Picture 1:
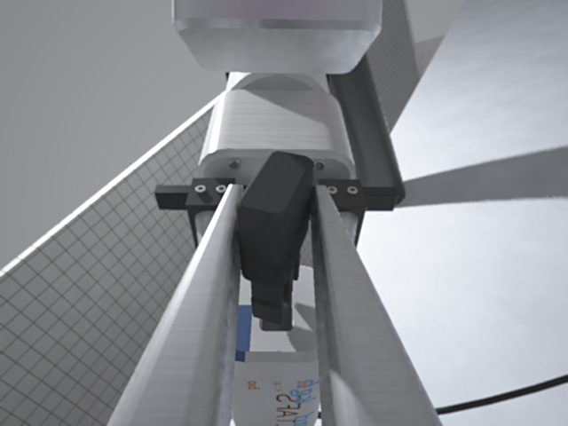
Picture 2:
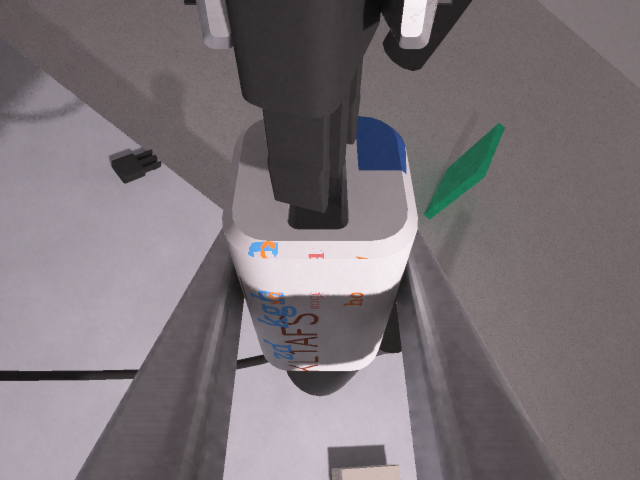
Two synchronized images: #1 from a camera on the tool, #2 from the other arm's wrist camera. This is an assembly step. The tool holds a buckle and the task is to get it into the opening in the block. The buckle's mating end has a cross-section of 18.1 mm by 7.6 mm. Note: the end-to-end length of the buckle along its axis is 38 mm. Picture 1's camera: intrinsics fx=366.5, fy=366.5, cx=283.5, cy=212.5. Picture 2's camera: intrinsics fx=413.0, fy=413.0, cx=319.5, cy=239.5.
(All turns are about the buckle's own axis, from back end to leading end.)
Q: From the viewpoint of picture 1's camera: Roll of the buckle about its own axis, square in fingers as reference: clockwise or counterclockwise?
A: clockwise

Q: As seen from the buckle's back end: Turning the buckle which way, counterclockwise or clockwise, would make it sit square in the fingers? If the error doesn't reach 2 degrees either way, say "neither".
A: counterclockwise

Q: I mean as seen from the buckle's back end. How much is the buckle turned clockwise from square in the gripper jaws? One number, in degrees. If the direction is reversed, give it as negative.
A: 19
